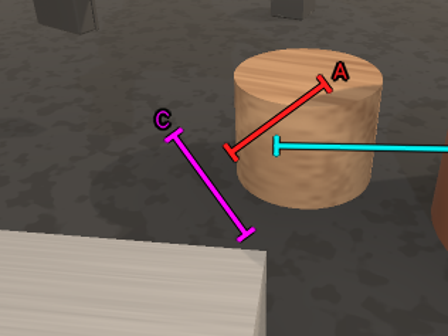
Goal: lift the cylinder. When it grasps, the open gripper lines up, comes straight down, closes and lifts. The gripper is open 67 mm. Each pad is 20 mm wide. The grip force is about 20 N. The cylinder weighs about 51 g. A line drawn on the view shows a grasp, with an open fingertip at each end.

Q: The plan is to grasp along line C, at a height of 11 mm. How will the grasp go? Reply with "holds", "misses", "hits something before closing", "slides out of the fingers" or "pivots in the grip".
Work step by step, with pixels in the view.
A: Open fingertips: (173, 135) and (246, 234)
Way in: clear.
Between the pads: nothing. They close 6 mm to the side of it.
Answer: misses
